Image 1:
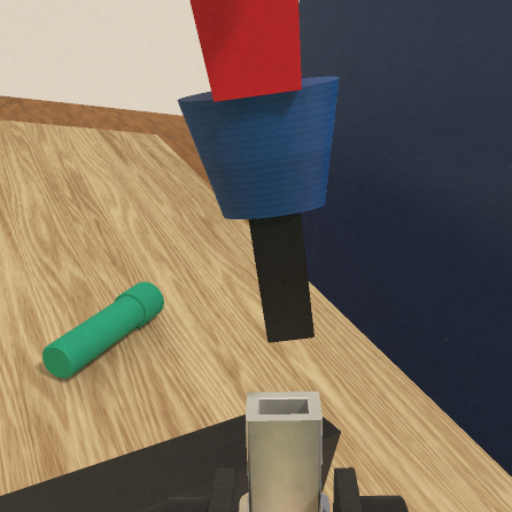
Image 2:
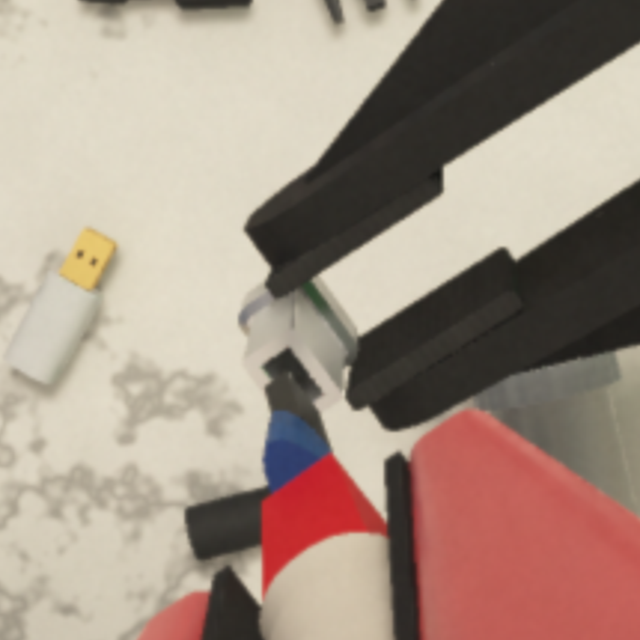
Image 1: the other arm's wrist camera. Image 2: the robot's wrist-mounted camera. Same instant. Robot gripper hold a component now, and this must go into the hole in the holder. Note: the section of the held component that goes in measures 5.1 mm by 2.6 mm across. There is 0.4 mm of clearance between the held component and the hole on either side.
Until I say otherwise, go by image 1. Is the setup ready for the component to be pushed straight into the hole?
No. Swing the component's tail end 6.4 degrees right and 5.3 degrees to the far side, pivoting on its leading end. Shift the component 0.9 mm left and 0.9 mm to the far side. Then guide it straight in.

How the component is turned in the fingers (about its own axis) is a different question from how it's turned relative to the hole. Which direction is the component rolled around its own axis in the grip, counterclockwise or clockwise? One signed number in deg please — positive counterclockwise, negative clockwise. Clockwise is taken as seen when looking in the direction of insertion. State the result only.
-0.3

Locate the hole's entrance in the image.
(283, 405)

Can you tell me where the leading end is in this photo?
(290, 334)

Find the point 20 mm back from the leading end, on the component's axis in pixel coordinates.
(266, 151)

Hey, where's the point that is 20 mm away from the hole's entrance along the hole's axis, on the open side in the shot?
(281, 240)

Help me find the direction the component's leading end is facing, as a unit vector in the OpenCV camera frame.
[0.13, 0.86, 0.50]

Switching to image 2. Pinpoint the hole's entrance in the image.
(292, 380)

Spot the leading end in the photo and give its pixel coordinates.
(291, 398)

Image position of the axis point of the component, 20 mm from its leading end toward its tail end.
(316, 484)

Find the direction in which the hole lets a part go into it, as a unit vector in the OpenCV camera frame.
[0.02, -0.20, 0.98]

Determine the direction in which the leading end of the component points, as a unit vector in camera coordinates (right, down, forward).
[-0.12, -0.24, 0.96]

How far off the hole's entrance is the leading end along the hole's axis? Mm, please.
9.7 mm

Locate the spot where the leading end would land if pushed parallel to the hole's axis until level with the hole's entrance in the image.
(295, 367)

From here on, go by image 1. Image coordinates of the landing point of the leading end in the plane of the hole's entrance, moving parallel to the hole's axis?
(291, 409)

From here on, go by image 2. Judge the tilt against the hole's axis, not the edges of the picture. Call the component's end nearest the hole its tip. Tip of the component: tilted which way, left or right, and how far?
8.2° to the left

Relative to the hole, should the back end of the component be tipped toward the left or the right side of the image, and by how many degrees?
Toward the left side, 8.2 degrees

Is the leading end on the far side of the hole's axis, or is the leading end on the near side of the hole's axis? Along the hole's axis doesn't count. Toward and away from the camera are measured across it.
Near side

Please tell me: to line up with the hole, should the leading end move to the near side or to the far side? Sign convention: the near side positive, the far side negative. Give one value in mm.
-1.3
